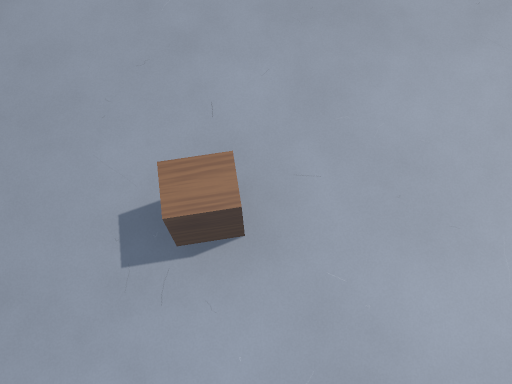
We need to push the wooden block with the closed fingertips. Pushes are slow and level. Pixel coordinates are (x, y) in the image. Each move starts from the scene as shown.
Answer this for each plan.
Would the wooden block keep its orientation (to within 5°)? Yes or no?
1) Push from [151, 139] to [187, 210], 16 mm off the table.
No
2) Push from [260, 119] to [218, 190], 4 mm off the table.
No
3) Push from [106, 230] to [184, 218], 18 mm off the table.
No
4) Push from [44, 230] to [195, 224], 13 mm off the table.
No
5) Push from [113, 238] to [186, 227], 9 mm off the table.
No
